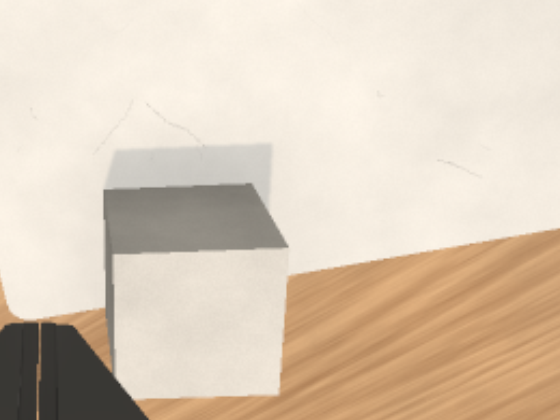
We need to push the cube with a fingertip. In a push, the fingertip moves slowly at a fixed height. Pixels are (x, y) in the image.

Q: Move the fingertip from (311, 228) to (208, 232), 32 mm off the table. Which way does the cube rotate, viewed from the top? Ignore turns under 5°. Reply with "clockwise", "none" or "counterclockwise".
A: counterclockwise
